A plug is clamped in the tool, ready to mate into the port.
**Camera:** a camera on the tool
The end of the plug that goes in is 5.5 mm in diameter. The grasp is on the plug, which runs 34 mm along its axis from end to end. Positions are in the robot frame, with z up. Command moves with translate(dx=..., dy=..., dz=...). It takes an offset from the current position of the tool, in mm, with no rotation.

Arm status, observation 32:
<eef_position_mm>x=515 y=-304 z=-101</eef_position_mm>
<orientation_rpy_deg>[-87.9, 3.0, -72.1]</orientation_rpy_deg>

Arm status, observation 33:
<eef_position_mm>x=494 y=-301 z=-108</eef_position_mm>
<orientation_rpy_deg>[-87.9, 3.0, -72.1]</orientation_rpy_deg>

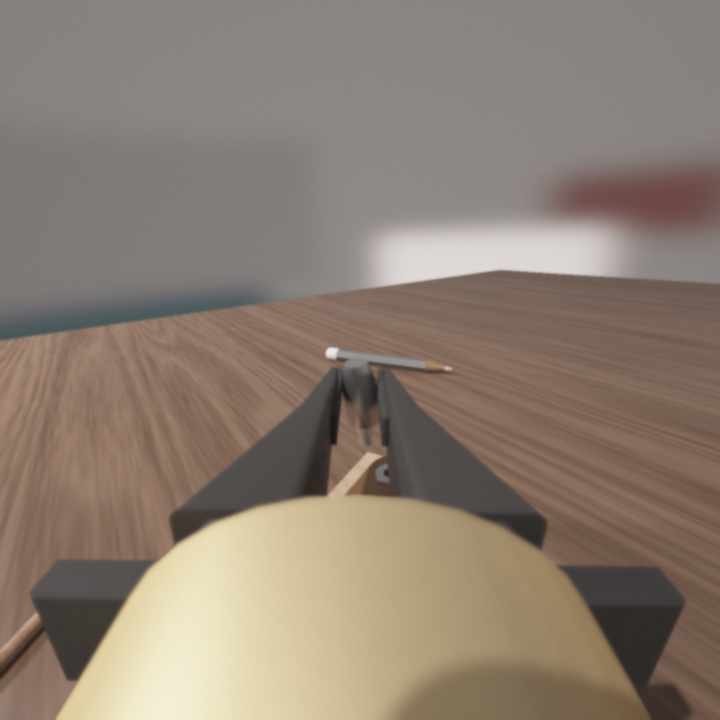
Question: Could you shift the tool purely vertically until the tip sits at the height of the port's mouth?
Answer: translate(dx=0, dy=0, dz=-10)
